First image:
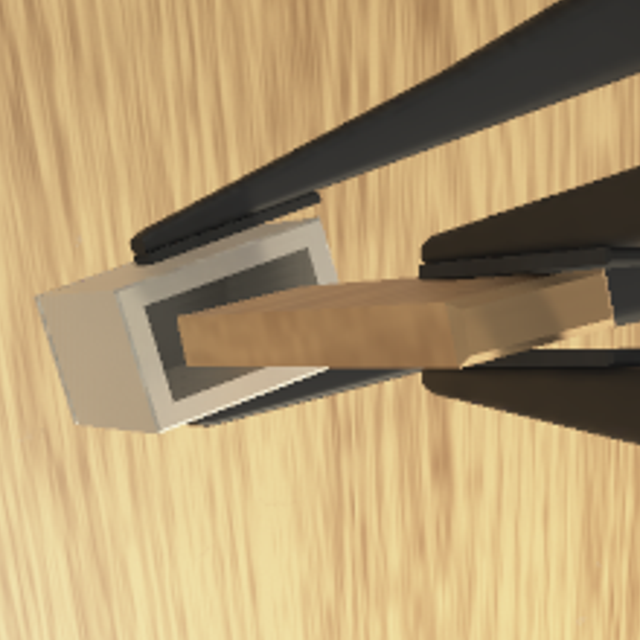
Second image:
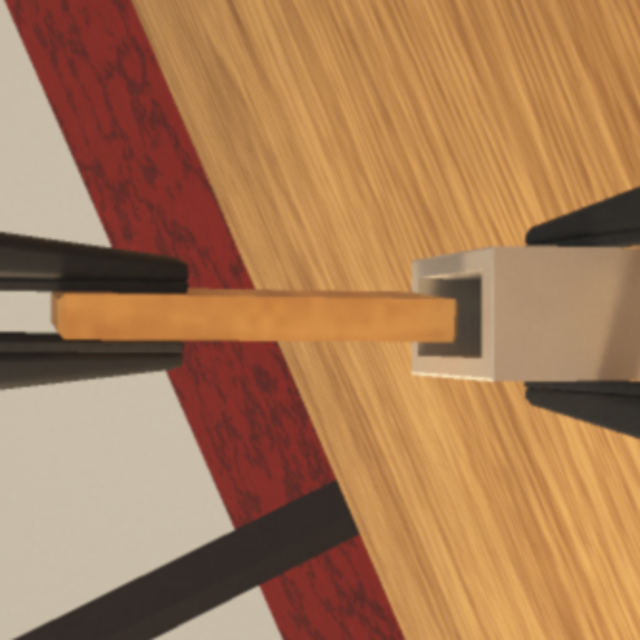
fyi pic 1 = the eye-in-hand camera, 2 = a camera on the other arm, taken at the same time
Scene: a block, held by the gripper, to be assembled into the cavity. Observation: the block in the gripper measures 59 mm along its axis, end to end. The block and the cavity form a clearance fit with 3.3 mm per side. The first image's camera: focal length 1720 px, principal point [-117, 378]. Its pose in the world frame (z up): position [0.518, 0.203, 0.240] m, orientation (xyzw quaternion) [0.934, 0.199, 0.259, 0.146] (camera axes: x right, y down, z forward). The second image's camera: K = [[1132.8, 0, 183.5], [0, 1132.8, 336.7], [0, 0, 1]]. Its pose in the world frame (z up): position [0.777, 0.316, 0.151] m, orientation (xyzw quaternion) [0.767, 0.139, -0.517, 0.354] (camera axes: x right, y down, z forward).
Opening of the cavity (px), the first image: [241, 323]
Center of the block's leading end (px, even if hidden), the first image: [240, 326]
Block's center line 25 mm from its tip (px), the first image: [345, 321]
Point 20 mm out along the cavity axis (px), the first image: [322, 321]
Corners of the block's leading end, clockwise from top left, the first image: [181, 322], [292, 295], [299, 329], [188, 357]
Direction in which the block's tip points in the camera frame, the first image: [-0.27, -0.01, 0.96]
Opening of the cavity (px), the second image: [447, 315]
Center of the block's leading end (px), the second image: [436, 315]
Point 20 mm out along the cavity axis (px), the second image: [322, 315]
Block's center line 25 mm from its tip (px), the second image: [279, 314]
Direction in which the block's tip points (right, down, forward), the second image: [0.98, 0.01, 0.18]
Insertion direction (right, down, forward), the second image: [0.98, 0.00, 0.18]
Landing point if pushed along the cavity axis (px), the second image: [445, 315]
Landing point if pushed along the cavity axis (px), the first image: [235, 326]
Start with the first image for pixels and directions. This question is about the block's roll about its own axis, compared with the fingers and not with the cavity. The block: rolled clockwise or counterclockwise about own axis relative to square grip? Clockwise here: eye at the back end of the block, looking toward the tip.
Counterclockwise
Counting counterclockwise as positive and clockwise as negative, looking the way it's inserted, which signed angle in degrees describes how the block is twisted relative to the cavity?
-6°
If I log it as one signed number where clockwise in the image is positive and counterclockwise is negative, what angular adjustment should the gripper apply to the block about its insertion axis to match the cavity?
-6°
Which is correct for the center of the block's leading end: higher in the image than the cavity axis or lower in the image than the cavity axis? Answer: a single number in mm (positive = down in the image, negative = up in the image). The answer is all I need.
0.3
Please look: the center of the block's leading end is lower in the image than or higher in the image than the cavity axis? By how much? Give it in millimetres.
0.3 mm lower
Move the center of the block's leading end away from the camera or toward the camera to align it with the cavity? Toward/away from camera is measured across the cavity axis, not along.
Away
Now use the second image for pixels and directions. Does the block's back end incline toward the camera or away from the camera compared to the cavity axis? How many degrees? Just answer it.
0 degrees
